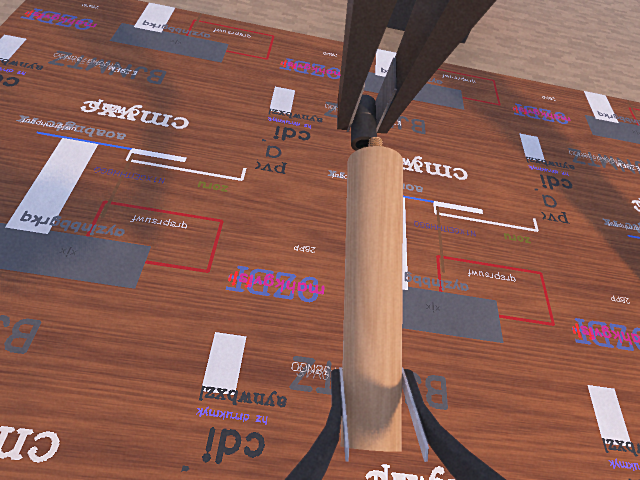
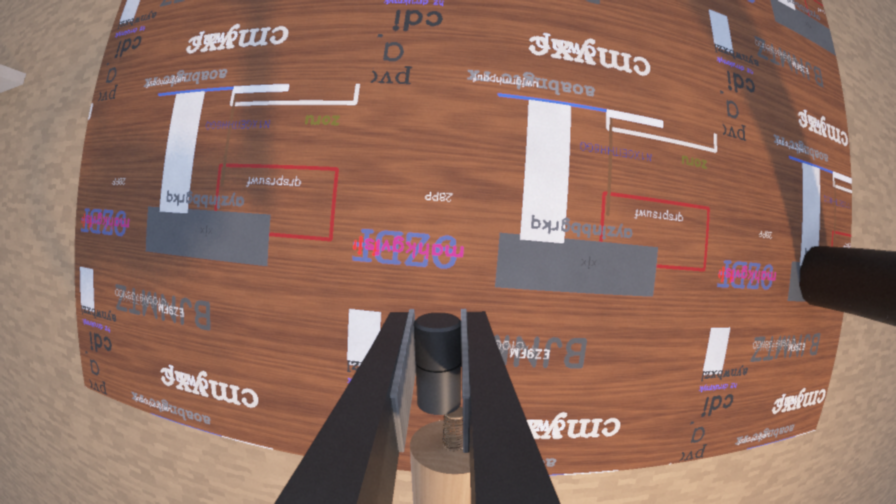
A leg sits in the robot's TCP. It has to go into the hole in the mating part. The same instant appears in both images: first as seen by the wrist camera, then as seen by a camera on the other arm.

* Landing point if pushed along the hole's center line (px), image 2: (455, 410)
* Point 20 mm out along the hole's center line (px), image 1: (364, 183)
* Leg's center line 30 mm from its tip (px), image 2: (450, 489)
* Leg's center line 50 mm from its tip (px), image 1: (373, 245)
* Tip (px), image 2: (455, 411)

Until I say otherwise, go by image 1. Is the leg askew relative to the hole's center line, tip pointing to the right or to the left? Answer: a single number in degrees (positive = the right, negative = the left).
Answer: 2.3

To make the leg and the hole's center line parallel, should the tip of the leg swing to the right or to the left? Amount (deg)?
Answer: Left, 2.3°
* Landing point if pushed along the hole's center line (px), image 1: (375, 140)
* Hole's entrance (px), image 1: (363, 144)
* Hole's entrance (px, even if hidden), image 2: (439, 402)
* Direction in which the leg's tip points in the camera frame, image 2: [0.03, -0.98, -0.21]
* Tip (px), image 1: (375, 140)

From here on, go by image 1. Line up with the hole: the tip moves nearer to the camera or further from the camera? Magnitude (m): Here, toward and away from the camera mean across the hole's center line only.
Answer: Further, 0.003 m

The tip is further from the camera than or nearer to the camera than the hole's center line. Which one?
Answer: Nearer
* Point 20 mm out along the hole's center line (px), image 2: (440, 457)

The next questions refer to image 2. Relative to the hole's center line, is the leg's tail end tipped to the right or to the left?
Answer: Left

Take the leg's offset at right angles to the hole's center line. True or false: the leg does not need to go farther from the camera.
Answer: False
